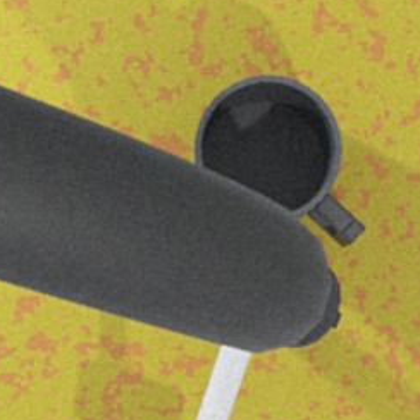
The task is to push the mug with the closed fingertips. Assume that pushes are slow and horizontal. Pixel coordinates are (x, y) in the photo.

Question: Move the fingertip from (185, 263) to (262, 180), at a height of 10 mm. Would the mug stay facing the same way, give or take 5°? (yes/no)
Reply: yes
